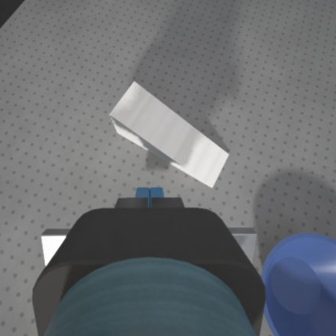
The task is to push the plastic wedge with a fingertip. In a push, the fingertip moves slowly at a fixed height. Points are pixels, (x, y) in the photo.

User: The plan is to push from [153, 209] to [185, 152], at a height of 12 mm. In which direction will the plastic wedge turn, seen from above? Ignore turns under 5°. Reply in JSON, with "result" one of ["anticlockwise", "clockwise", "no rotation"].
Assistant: {"result": "anticlockwise"}
